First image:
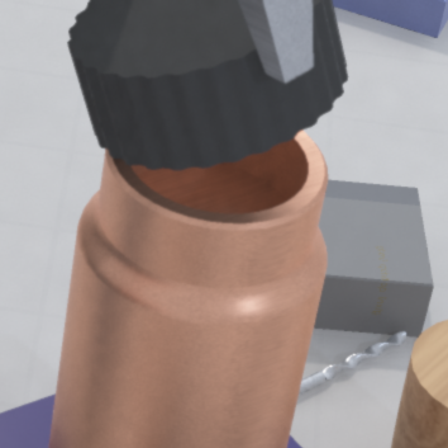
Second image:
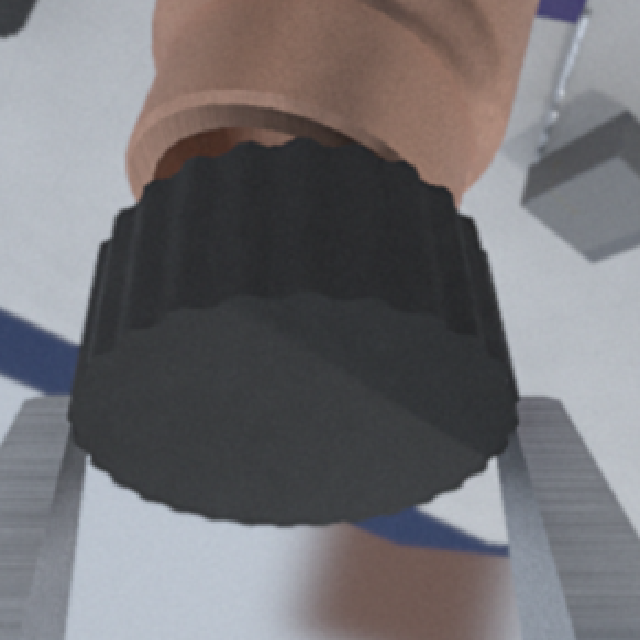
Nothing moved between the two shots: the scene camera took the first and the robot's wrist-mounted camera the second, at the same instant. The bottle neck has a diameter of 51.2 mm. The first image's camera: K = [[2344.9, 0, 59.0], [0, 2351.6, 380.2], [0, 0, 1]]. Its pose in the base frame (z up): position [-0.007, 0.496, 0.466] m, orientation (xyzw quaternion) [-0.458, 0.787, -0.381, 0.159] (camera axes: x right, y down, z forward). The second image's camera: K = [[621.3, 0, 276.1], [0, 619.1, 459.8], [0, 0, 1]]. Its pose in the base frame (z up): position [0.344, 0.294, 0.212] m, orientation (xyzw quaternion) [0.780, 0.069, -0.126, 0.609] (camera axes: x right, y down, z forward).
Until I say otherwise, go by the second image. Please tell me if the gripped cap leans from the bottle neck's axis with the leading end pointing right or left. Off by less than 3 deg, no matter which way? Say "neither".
Left
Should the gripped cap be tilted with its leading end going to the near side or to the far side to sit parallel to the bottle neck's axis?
Near side
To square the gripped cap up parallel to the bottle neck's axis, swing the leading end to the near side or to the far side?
Near side
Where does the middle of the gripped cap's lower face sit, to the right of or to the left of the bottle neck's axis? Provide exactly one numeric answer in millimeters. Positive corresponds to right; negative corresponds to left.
5.2
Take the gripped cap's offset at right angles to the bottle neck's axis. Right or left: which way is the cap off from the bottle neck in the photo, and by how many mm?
Right, 5.2 mm
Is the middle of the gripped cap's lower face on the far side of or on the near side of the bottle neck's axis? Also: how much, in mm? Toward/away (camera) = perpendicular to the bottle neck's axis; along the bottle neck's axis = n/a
Far side, 0.9 mm
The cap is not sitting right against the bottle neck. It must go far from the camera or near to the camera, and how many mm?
Near to the camera, by 0.9 mm.
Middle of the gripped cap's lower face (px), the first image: [219, 99]
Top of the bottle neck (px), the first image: [217, 157]
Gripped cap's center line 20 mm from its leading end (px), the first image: [199, 21]
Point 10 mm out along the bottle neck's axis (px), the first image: [224, 121]
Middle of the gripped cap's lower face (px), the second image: [290, 315]
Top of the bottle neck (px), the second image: [281, 233]
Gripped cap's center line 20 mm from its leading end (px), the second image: [292, 425]
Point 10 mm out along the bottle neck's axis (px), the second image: [263, 288]
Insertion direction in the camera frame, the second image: [0.28, -0.93, 0.23]
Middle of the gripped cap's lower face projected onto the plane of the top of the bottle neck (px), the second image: [311, 247]
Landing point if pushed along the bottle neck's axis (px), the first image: [212, 143]
